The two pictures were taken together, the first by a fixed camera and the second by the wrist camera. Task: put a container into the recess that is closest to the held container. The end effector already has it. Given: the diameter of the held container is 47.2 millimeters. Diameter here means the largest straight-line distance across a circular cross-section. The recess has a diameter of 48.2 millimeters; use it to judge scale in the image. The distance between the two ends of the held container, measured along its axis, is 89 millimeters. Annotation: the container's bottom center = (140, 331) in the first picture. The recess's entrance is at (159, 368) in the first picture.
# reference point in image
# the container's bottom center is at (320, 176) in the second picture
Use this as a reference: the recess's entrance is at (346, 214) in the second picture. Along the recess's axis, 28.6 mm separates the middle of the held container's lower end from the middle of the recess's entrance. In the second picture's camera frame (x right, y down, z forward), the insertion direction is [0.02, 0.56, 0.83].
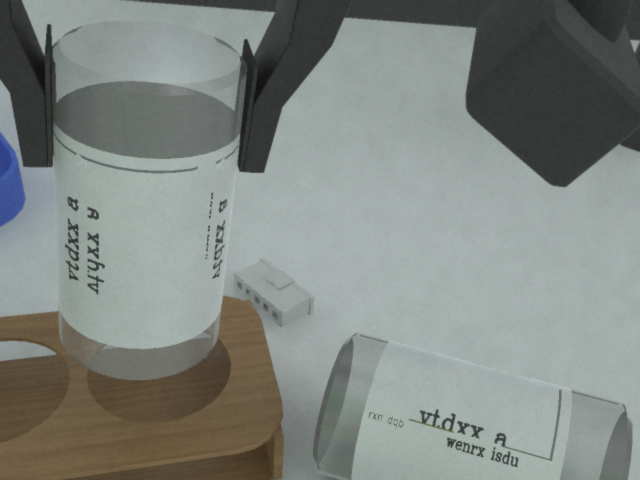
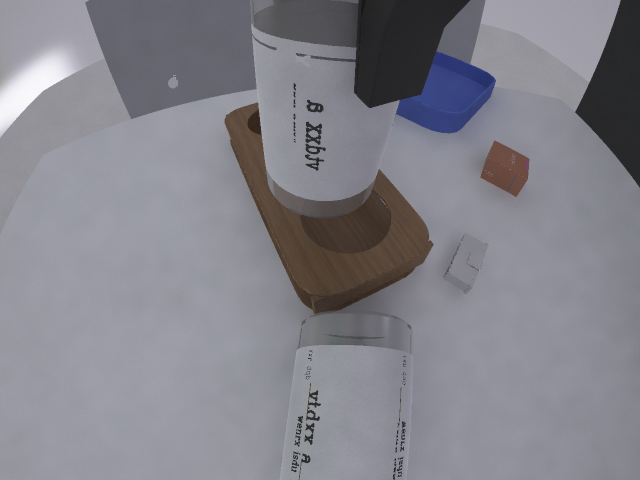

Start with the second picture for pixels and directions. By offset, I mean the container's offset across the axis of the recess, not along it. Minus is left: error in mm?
-13.0 mm
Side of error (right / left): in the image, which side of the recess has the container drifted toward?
Left
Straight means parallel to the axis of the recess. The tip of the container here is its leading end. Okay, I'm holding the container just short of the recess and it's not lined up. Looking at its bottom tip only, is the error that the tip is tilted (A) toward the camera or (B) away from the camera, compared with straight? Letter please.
B
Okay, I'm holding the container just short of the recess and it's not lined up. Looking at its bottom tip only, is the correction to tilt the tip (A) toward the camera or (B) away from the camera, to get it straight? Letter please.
A
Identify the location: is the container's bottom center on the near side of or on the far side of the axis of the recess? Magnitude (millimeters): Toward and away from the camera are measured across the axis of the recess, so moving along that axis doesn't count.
1.6 mm to the near side
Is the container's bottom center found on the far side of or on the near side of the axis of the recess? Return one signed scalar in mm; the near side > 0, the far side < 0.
+1.6
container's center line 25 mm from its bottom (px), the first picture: (143, 264)
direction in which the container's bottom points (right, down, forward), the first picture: [-0.15, 0.84, 0.52]
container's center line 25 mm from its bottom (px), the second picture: (324, 134)
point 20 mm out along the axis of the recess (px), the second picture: (348, 188)
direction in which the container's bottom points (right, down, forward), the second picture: [-0.06, 0.49, 0.87]
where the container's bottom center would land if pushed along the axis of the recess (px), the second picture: (321, 216)
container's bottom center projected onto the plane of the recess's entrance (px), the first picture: (147, 396)
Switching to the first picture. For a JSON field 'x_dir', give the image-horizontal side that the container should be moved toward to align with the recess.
right
